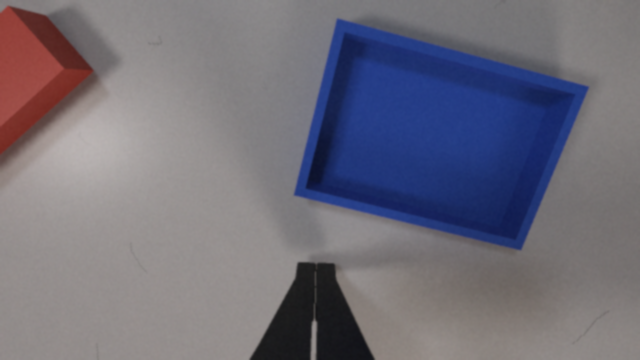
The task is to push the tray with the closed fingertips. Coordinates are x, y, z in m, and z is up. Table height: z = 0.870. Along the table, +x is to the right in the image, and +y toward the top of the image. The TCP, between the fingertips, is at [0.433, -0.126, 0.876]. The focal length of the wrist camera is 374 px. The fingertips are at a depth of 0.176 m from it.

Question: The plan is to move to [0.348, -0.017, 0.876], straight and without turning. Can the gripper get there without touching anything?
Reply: Yes

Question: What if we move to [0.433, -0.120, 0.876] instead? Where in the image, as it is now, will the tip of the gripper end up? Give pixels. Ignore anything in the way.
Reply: [315, 257]
